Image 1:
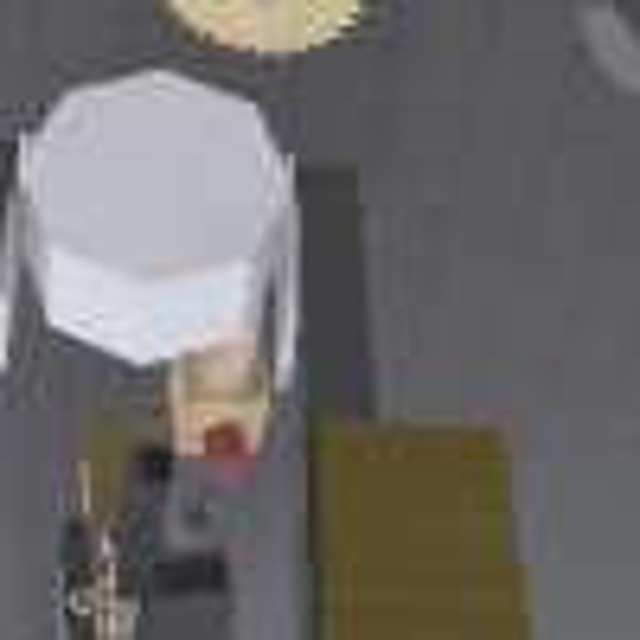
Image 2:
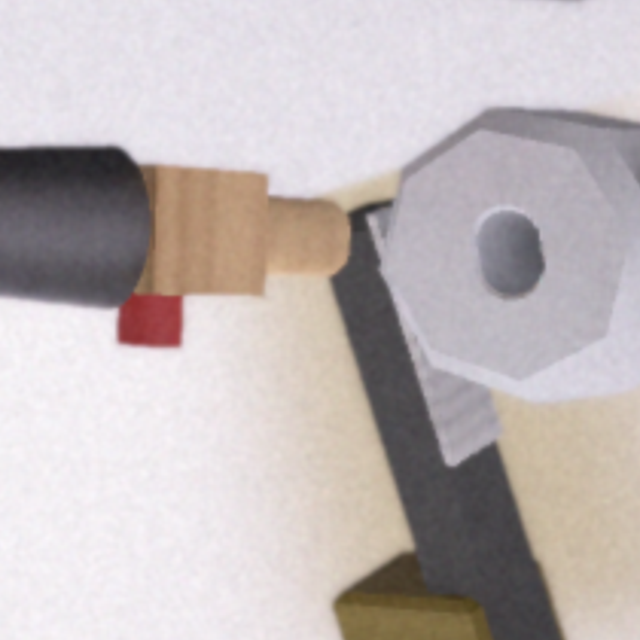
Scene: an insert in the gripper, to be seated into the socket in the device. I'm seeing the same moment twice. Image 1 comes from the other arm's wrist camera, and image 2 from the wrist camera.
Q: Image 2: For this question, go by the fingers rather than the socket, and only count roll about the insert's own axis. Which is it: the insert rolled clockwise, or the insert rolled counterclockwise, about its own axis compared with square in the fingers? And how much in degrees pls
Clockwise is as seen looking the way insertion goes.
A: 0°

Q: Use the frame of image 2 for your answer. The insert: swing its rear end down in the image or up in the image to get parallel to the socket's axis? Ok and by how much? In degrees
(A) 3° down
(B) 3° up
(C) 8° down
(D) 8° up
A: A

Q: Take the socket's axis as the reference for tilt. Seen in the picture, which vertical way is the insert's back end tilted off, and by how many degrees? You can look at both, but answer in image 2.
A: Up, 3°

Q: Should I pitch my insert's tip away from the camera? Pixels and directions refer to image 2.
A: No.

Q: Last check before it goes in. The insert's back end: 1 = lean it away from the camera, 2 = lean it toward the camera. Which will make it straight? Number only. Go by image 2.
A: 1

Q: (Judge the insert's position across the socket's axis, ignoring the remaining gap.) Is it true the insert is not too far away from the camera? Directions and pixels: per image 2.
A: No

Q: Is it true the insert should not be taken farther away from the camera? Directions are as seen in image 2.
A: Yes

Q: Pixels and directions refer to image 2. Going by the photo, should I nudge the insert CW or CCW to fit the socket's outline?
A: Nudge it 9° CCW.

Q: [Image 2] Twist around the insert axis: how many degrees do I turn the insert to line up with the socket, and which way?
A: 9°, counterclockwise

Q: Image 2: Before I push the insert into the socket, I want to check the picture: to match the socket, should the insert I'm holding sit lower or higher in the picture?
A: lower
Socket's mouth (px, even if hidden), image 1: [143, 264]
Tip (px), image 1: [237, 300]
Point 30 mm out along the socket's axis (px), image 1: [134, 400]
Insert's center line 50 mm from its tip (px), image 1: [198, 477]
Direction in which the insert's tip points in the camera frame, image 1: [0.12, -0.53, -0.84]
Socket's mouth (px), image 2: [506, 252]
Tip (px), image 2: [324, 237]
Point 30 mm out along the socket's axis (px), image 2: [294, 262]
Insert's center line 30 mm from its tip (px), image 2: [106, 227]
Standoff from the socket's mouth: 10.5 mm
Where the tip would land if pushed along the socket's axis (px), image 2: [393, 235]
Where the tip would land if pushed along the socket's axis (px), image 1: [245, 249]

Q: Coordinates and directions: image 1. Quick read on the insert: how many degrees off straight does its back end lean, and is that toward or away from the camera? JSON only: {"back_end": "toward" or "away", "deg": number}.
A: {"back_end": "away", "deg": 3}
